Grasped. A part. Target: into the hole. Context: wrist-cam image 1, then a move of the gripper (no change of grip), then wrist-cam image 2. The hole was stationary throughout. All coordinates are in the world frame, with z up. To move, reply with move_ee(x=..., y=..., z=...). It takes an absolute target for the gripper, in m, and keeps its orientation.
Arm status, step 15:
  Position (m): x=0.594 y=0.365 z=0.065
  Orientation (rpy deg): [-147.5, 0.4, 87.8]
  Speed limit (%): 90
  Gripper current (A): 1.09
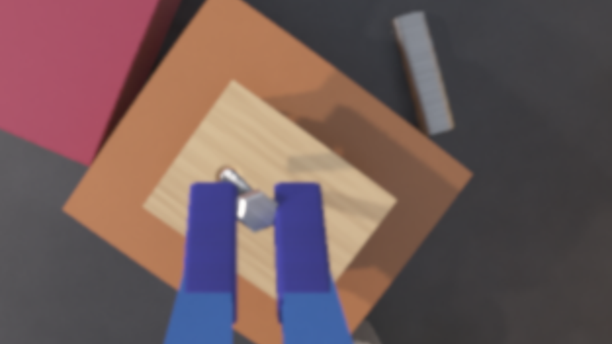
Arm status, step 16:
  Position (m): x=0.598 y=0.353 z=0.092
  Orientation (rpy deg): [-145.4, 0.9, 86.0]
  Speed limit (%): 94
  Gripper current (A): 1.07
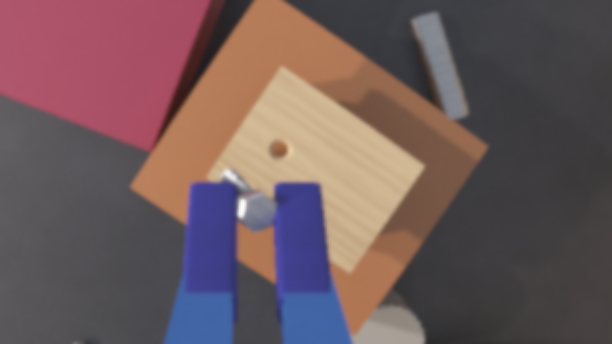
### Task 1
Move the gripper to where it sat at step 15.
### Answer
move_ee(x=0.594, y=0.365, z=0.065)
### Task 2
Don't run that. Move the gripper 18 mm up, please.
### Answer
move_ee(x=0.598, y=0.353, z=0.110)
